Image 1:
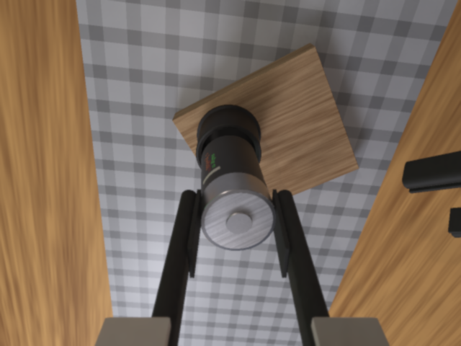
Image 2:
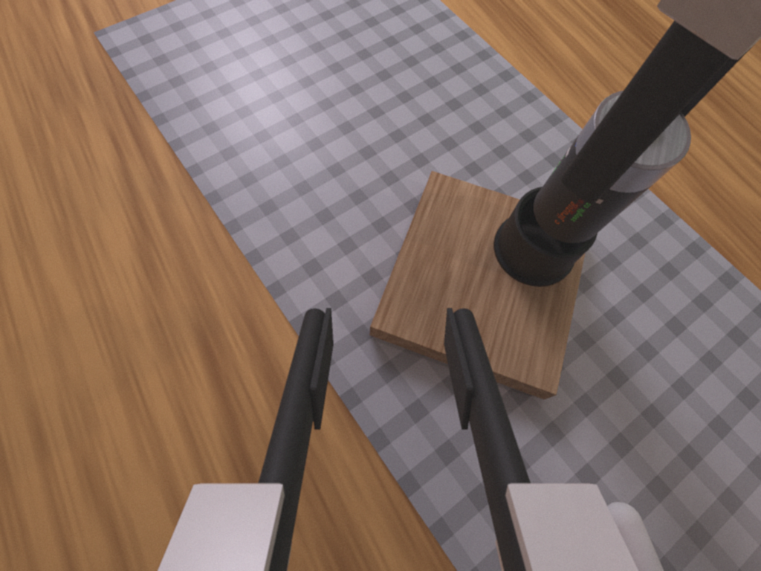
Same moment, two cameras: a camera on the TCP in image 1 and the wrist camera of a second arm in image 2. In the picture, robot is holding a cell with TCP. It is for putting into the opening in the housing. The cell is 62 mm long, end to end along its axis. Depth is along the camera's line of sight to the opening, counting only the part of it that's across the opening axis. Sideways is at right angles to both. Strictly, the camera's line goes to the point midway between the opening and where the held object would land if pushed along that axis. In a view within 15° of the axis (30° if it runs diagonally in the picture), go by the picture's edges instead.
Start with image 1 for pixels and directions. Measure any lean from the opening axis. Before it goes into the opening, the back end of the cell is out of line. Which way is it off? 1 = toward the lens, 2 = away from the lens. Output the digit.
1
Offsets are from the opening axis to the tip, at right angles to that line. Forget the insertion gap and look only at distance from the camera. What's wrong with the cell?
Too close to the camera.
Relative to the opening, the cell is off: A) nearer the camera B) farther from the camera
A
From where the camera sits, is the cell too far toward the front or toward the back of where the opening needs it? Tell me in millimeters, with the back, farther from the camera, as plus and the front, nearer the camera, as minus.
-2 mm
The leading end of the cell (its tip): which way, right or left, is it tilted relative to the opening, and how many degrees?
Left, 4°
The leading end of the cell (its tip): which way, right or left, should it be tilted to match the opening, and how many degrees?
Right, 4°
